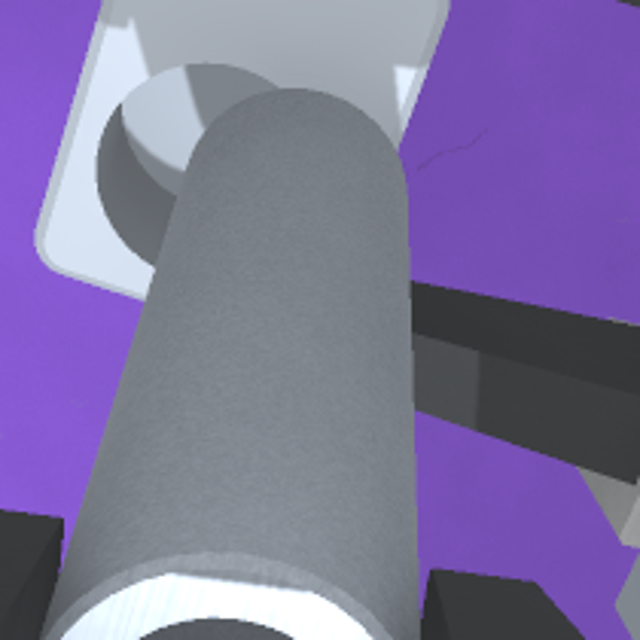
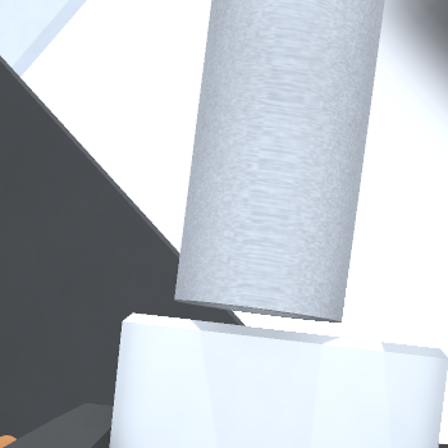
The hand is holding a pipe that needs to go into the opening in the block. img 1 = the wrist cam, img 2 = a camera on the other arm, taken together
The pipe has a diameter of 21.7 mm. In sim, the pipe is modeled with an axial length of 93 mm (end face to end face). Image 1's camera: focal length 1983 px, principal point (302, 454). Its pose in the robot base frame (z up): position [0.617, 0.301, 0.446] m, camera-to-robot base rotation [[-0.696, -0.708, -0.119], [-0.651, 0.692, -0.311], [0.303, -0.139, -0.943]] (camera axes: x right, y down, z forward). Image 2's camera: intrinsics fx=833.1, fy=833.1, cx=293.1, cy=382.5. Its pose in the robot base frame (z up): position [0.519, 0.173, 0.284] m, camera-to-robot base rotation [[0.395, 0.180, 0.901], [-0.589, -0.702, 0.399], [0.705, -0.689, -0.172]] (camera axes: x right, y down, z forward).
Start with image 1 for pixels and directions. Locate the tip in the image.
(294, 198)
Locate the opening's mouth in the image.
(210, 176)
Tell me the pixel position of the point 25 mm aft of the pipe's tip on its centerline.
(282, 290)
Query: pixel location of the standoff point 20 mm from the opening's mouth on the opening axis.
(192, 248)
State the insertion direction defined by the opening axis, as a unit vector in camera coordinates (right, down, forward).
[0.03, -0.44, 0.90]
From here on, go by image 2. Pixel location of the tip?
(258, 311)
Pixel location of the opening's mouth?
(250, 327)
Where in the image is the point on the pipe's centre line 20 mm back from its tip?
(278, 155)
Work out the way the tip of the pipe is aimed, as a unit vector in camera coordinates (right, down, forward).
[-0.13, 0.99, 0.04]
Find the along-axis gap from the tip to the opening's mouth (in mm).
2.1
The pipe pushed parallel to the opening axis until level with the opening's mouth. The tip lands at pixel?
(256, 327)
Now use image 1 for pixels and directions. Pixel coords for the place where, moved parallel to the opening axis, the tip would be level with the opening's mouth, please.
(295, 191)
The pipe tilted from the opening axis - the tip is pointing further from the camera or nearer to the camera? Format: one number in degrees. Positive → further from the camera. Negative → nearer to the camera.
+1
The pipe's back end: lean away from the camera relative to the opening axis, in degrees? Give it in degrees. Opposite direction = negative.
-1
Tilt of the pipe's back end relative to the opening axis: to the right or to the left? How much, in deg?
0°
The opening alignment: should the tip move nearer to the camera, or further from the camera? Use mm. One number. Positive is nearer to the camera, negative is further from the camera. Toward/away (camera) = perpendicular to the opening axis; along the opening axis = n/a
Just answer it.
0.0
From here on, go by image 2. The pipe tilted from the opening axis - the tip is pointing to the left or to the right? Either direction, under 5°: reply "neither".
neither
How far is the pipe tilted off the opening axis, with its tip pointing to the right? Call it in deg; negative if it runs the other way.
-1
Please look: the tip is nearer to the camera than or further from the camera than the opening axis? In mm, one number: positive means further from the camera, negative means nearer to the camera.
-8.4
